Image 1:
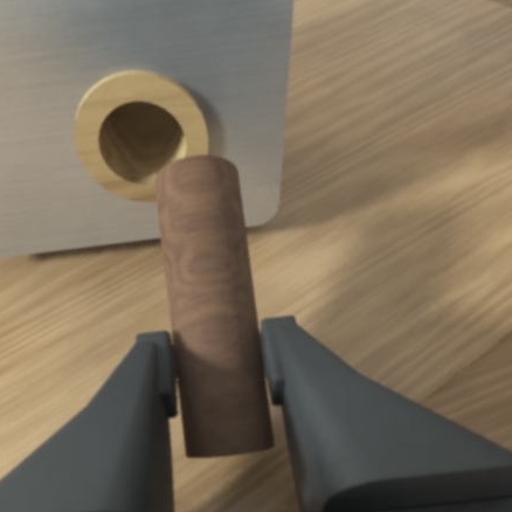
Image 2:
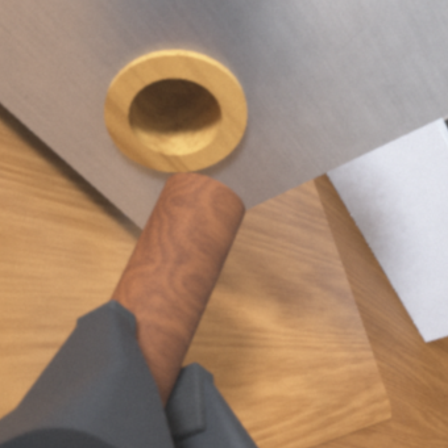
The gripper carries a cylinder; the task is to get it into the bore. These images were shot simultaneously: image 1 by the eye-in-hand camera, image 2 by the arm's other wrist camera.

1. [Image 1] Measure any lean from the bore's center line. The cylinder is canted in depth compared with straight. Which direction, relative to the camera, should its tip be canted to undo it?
Away from the camera
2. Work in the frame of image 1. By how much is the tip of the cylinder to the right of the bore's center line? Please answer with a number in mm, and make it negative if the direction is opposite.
13
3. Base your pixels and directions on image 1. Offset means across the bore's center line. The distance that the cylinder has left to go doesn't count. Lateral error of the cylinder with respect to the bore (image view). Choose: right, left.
Right
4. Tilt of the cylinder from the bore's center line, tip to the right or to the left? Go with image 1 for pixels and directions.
left
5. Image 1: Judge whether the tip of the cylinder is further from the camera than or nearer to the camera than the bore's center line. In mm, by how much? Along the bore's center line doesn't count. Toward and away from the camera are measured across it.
nearer, 2 mm
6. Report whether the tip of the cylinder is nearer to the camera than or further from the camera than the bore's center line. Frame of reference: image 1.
nearer
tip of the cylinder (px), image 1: (196, 180)
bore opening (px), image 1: (143, 146)
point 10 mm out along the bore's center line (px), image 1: (143, 170)
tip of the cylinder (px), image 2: (205, 199)
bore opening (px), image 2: (174, 118)
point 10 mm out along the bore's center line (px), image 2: (172, 145)
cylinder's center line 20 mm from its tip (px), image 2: (172, 271)
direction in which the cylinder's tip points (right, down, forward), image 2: [0.40, -0.86, 0.32]
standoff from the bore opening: 17 mm
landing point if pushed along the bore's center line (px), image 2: (206, 152)
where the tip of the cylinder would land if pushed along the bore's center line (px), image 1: (191, 139)
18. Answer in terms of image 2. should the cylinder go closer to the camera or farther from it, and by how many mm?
closer to the camera, 10 mm
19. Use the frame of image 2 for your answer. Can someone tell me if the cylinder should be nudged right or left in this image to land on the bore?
It should be nudged left.
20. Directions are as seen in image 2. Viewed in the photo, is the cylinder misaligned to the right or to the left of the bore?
Right
